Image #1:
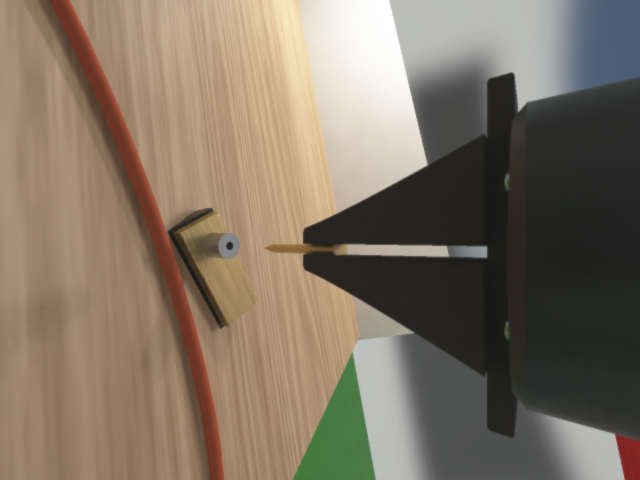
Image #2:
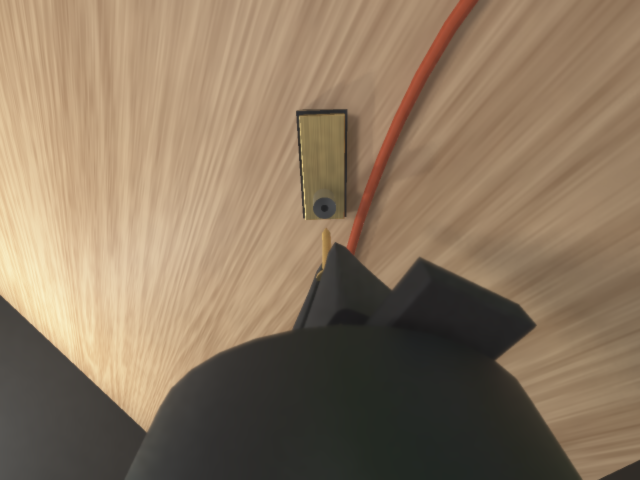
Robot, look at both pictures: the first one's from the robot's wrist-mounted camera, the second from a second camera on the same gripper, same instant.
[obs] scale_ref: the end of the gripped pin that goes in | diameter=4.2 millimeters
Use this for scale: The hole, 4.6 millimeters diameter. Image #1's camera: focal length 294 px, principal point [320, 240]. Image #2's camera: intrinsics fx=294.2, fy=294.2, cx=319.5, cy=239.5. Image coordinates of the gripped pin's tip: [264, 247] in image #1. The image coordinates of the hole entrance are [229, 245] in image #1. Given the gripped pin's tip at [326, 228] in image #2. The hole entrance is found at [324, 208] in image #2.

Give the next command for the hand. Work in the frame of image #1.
It's lined up and straight, so push it straight in.
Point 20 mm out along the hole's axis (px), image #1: [254, 247]
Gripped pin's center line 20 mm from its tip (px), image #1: [296, 248]
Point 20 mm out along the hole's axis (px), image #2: [325, 222]
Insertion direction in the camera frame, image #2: [-0.01, -0.47, 0.88]
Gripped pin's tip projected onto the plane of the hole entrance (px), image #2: [324, 208]
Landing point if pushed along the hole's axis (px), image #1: [229, 245]
